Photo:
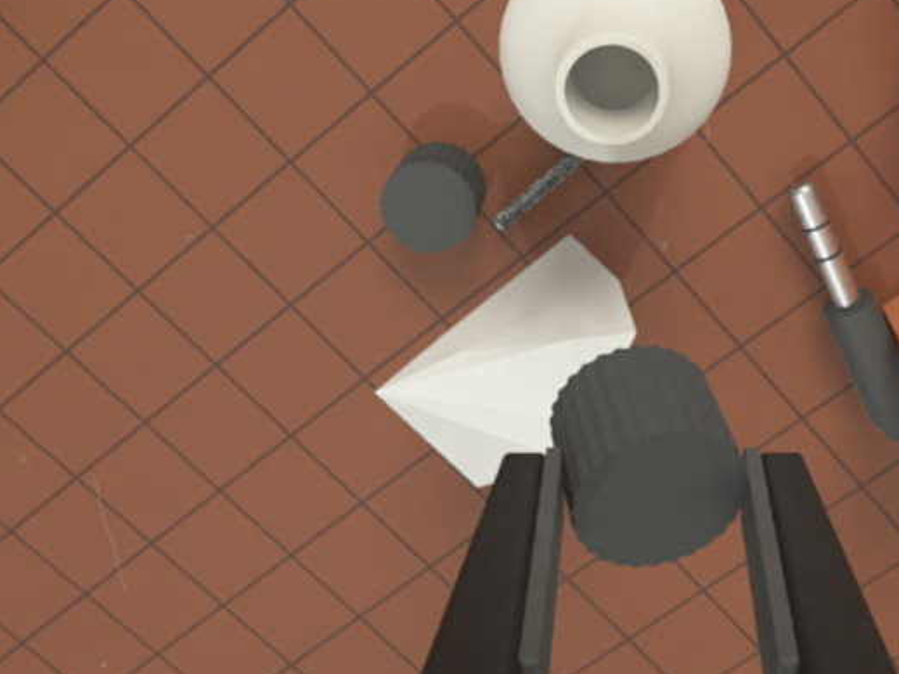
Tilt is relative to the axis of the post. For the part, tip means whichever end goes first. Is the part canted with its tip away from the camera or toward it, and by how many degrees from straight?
Tip toward the camera, 9°
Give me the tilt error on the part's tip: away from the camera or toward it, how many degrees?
Toward the camera, 9°
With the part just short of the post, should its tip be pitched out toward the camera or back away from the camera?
Back away from the camera
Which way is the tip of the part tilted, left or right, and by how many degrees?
Left, 14 degrees
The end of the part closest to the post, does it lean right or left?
It leans left.
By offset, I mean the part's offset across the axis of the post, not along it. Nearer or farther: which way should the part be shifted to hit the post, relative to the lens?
Nearer
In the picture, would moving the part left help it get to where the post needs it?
Yes
